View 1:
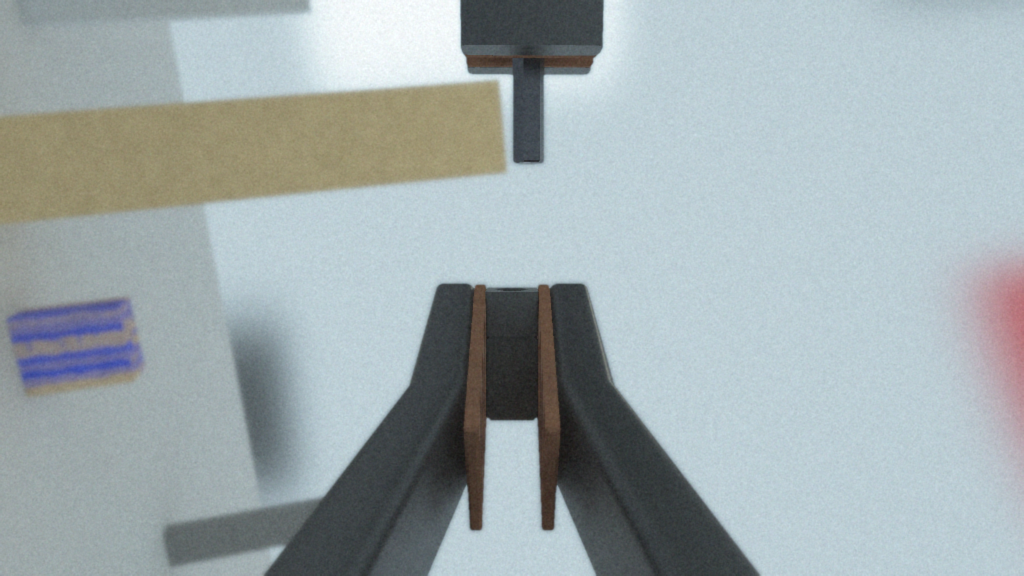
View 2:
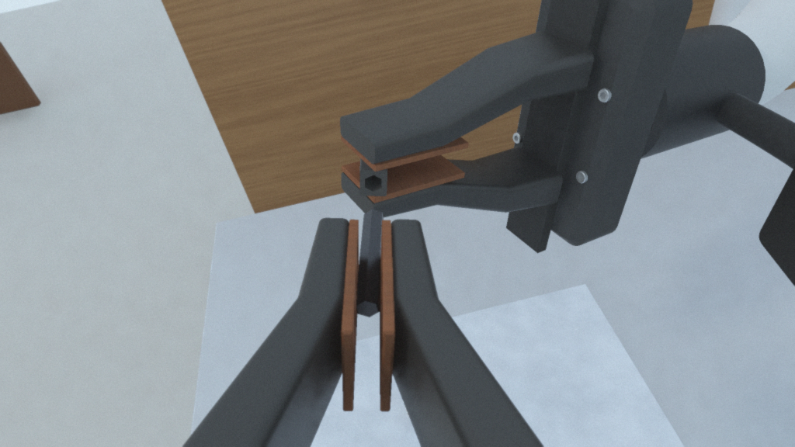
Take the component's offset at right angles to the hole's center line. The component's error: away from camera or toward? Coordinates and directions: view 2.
Toward the camera.
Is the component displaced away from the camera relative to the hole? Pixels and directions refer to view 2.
No
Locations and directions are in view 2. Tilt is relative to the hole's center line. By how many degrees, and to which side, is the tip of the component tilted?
2° to the right
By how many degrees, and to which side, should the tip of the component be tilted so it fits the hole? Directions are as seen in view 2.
2° to the left
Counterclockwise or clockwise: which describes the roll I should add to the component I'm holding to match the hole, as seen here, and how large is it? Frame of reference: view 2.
Clockwise, 11°.
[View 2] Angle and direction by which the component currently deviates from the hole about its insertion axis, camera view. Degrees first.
11° counterclockwise
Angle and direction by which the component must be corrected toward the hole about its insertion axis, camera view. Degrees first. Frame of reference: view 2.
11° clockwise
